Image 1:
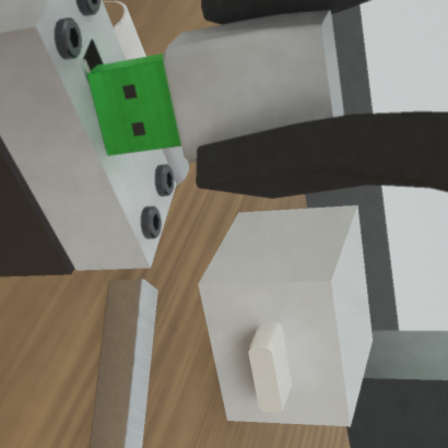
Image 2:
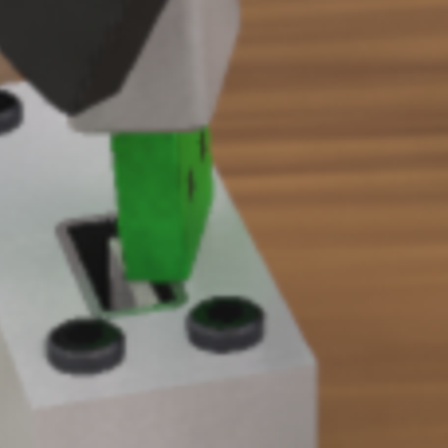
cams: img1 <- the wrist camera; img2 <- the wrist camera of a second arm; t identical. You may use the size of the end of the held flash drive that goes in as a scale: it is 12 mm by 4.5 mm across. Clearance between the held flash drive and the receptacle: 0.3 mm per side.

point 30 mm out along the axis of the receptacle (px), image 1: [314, 55]
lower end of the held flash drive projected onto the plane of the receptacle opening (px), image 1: [99, 111]
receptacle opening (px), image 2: [120, 263]
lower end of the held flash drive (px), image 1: [101, 111]
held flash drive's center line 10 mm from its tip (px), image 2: [158, 107]
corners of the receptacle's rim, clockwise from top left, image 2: [64, 226], [137, 215], [178, 302], [102, 314]

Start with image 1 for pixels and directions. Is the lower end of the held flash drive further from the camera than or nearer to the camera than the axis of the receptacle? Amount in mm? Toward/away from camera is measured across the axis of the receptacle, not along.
2 mm nearer

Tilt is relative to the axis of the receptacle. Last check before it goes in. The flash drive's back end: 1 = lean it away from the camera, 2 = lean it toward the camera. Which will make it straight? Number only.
2

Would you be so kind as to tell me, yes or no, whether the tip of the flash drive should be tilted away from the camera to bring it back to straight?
Yes

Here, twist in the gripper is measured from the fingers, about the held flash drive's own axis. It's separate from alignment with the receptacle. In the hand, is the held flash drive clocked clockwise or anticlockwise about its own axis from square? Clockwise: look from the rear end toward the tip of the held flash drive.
anticlockwise
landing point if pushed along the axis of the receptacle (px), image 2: [170, 244]
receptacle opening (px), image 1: [102, 84]

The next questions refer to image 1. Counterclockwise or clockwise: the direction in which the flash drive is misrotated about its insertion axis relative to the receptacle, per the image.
clockwise

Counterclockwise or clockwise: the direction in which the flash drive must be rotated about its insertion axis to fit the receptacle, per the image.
counterclockwise
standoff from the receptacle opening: 0 mm

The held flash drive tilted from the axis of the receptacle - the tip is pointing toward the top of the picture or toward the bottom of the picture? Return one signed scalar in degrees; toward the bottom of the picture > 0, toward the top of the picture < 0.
1.8

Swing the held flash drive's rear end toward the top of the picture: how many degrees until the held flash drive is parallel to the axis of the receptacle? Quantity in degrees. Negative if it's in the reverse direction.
-1.8
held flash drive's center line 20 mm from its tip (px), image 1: [240, 89]
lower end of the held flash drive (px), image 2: [170, 239]

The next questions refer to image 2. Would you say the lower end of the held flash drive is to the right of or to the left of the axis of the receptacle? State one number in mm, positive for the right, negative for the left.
4
